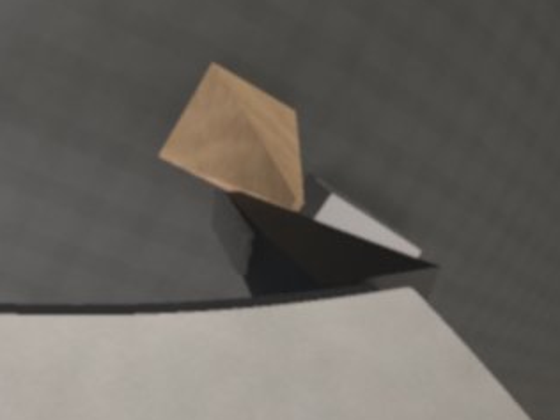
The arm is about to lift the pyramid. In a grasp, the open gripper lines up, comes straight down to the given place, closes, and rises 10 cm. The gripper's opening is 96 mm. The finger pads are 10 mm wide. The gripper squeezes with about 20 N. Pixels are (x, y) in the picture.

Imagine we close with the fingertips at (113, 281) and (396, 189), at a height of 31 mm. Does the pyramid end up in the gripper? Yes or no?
No
